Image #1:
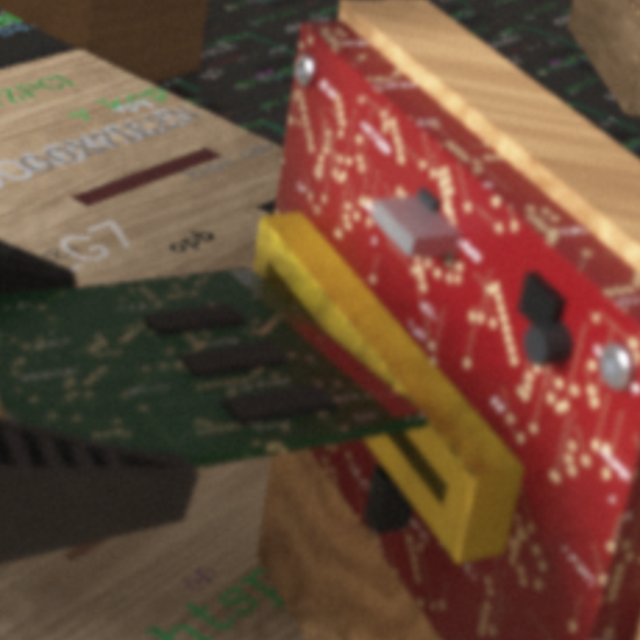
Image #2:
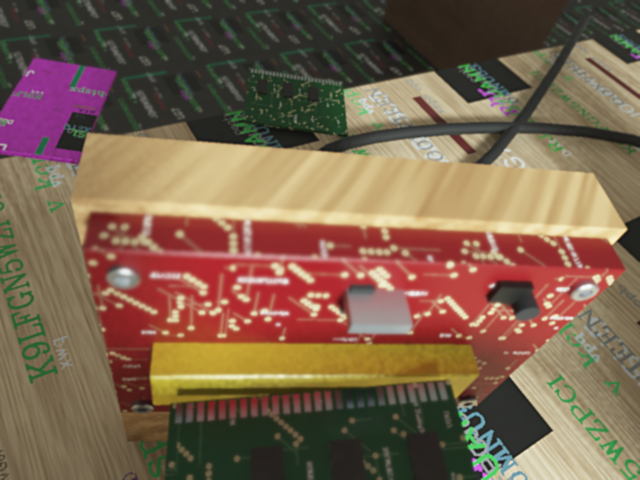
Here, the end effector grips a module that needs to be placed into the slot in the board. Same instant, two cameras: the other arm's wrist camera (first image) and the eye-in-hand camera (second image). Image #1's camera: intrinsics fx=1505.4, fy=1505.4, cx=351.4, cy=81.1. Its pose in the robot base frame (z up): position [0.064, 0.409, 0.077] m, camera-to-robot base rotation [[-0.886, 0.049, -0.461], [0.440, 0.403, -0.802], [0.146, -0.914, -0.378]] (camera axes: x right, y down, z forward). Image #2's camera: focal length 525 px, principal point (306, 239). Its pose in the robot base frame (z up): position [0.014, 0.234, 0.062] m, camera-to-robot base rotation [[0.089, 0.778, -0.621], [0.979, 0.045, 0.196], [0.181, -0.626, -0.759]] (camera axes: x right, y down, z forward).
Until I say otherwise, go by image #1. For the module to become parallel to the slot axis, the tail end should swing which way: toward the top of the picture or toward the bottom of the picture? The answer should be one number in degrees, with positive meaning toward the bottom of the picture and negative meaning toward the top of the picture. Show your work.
Leading end at (329, 338)
30 mm back along its center line: (120, 368)
If it were straight, that would be at (120, 368)
The difference has a component of 0.0 px toward the top of the picture
At about 7.93 px/mm, that's 0.0 / 7.93 = 0.0 mm
Its tail end leans asin(0.0 / 30) = 0° that way
=> 0
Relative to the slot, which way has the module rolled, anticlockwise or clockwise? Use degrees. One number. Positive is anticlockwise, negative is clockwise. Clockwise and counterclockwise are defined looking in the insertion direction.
10
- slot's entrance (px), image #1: (346, 370)
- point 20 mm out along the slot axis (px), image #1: (210, 391)
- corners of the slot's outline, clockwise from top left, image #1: (267, 258), (447, 485), (443, 508), (264, 278)
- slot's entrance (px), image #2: (318, 390)
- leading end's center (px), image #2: (312, 392)
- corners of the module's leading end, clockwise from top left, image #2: (173, 402), (446, 379), (444, 382), (175, 405)
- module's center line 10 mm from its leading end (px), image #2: (317, 445)
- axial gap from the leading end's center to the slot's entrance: 2.0 mm
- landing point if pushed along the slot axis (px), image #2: (311, 382)
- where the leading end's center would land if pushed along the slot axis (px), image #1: (342, 336)
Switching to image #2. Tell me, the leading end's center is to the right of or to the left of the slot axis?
left
